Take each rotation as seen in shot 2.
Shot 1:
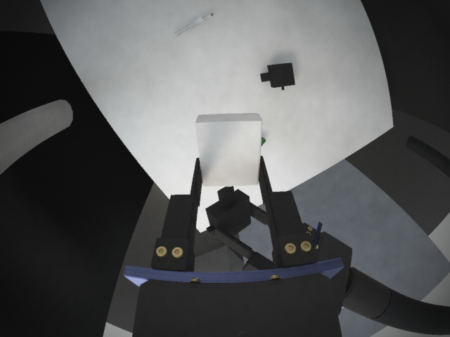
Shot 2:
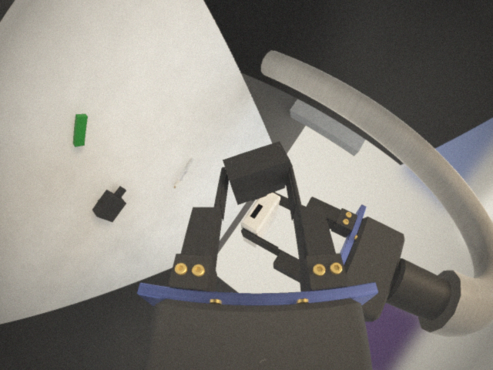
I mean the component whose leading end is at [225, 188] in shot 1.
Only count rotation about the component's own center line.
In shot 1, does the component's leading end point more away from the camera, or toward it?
toward
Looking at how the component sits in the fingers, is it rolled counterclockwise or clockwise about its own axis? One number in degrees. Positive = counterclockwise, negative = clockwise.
20
